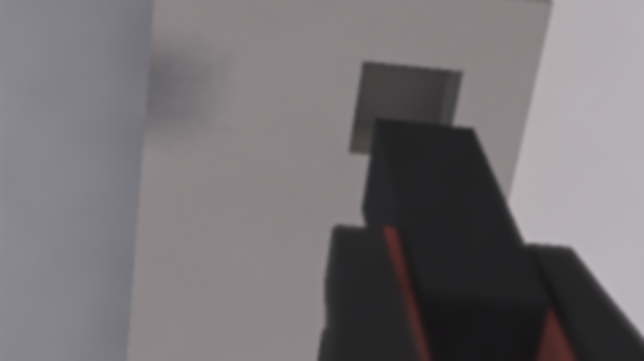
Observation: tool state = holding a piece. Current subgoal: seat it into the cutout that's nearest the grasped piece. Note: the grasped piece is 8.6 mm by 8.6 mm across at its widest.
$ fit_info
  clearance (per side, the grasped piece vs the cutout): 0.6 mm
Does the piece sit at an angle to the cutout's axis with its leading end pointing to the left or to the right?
left

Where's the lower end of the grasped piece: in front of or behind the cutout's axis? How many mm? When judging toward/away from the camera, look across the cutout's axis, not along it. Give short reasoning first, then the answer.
Leading end at (416, 168), cutout at (404, 112)
Gap along the axis ≈ 15.0 mm
Pushed straight in, it lands at (402, 102)
Its miss has a component of 10.4 px toward the viewer
Scale that way ≈ 9.43 px/mm
Offset = 10.4 / 9.43 = 1.1 mm
Final answer: in front, 1.1 mm

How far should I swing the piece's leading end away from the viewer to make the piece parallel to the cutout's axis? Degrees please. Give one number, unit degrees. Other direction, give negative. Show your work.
If it were straight, the piece would be seen about 26° from end-on
It's seen about 23° from end-on
Its back end leans 26 - 23 = 3° toward the viewer, so its leading end points away from the viewer
Final answer: -3

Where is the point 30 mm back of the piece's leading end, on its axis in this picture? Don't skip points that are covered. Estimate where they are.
(467, 330)

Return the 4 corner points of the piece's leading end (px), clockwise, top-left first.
(375, 118), (473, 127), (456, 217), (361, 208)

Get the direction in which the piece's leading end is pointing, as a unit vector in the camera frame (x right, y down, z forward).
[0.00, -0.45, 0.89]

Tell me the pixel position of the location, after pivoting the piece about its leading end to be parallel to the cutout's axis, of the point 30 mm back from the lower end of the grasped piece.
(456, 353)
